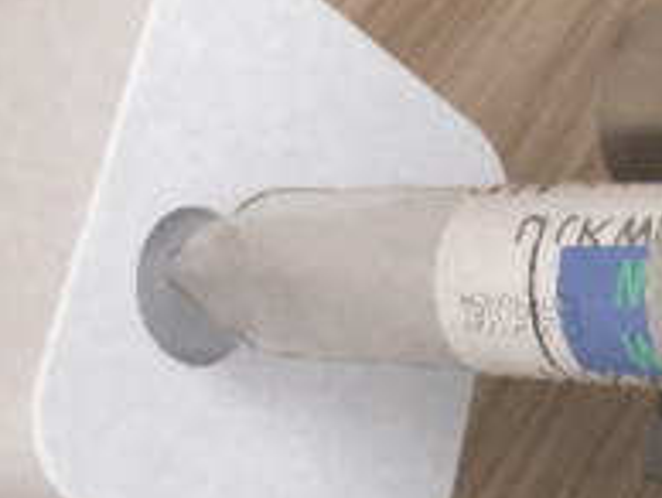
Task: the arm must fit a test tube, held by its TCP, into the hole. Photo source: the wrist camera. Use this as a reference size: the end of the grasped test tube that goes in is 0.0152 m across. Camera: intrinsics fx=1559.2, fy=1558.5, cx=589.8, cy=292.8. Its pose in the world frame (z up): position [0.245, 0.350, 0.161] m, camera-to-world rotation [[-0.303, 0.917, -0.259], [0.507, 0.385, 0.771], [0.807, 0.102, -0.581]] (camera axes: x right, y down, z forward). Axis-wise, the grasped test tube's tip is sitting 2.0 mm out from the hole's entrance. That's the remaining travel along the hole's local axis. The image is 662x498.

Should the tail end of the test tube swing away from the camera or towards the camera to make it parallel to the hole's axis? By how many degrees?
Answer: away, 4°
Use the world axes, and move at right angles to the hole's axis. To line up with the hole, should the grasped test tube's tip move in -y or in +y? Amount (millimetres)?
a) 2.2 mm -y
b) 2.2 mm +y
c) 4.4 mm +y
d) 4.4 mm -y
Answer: c
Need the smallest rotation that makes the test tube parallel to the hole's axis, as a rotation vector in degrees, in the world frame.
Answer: [-1, -6, 0]
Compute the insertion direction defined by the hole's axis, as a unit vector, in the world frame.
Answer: [0.16, 0.00, -0.99]
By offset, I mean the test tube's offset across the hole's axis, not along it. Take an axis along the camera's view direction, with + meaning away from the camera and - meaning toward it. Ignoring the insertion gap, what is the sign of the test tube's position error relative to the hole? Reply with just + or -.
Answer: -
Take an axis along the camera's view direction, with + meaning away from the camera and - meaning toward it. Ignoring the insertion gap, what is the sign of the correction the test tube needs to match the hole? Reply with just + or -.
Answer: +
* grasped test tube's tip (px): (180,269)
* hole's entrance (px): (198,286)
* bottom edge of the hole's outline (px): (205,366)
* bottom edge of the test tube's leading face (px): (180,288)
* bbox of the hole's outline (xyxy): [136, 206, 255, 366]
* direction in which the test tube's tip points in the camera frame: [-0.81, -0.03, 0.58]
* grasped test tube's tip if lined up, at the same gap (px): (213,285)
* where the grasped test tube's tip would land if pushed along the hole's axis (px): (165,270)
